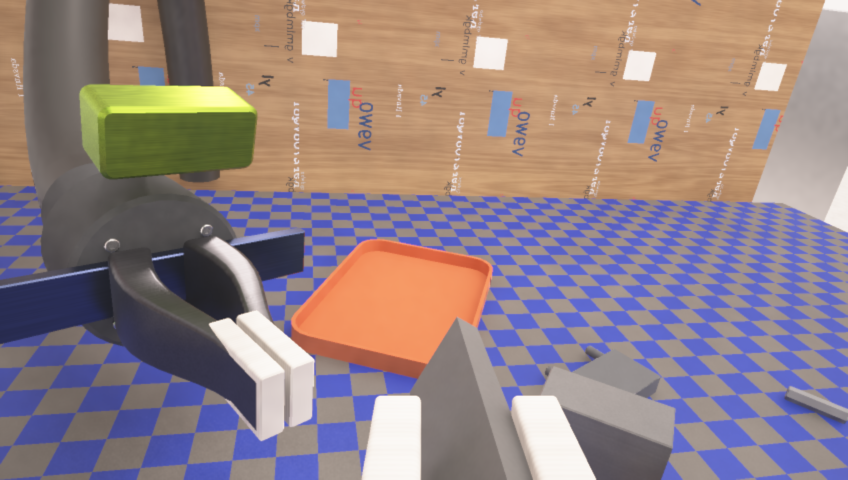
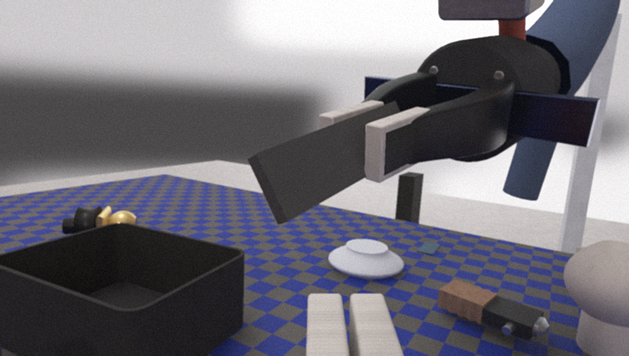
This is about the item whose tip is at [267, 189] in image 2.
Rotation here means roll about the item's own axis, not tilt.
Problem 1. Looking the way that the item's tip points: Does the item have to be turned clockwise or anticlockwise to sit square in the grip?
anticlockwise
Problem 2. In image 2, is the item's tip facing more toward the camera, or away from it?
toward
